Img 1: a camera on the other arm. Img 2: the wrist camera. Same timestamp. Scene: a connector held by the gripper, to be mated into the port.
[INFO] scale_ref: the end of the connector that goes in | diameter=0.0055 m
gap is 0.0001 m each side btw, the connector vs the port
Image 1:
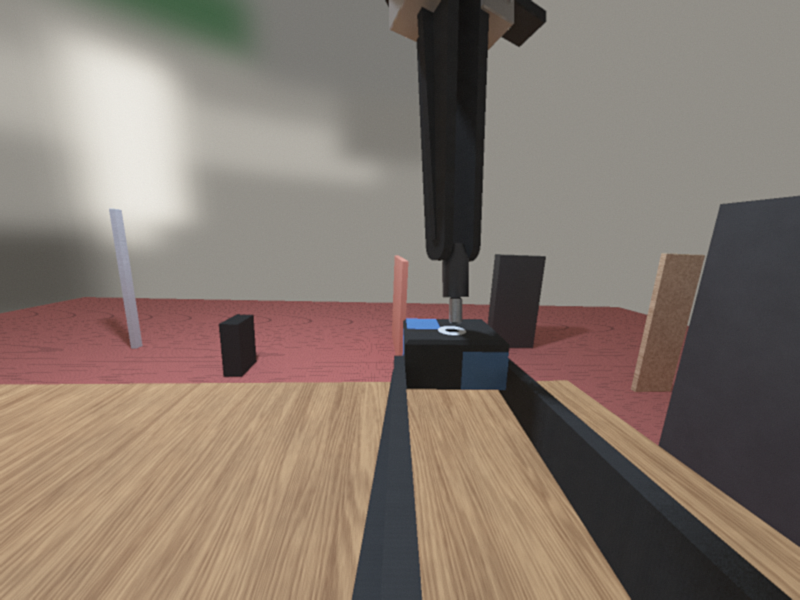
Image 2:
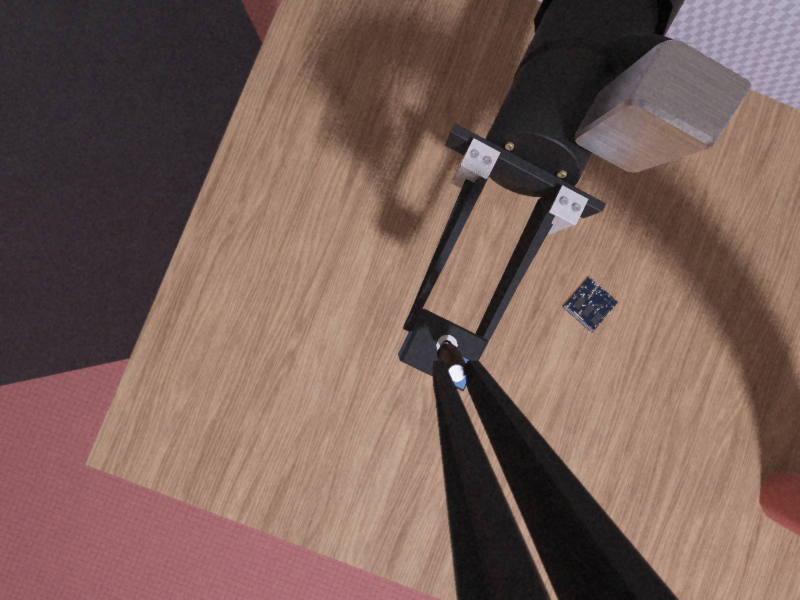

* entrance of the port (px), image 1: x=451, y=330
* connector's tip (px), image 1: x=455, y=323
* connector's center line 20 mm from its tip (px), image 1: x=455, y=275
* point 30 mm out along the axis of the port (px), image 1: x=455, y=257
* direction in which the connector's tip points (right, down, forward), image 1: [0.01, 1.00, 0.01]
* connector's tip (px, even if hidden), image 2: x=444, y=346
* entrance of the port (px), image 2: x=447, y=345
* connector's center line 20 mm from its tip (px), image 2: x=451, y=361
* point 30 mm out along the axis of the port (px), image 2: x=463, y=356
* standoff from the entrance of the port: 2.8 mm
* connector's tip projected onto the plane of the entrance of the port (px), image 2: x=443, y=345
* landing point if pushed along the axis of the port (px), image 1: x=455, y=329

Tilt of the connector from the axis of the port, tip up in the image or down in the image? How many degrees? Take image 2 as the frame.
10° up

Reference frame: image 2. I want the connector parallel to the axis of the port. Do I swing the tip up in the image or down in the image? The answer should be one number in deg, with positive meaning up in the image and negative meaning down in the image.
-10

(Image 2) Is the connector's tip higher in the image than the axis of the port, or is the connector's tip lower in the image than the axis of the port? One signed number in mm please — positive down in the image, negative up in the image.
0.1

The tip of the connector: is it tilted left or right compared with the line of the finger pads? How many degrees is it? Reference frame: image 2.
0°

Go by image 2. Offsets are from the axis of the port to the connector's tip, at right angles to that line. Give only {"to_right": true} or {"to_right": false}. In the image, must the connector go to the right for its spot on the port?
{"to_right": true}

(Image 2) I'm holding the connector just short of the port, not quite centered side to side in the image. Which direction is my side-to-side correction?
Rightward.

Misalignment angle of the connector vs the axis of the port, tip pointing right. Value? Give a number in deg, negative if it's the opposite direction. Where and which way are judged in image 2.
4

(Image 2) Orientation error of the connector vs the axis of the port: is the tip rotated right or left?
right

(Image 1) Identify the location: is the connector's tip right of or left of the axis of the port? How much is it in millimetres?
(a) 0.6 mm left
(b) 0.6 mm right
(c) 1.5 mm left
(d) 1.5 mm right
d
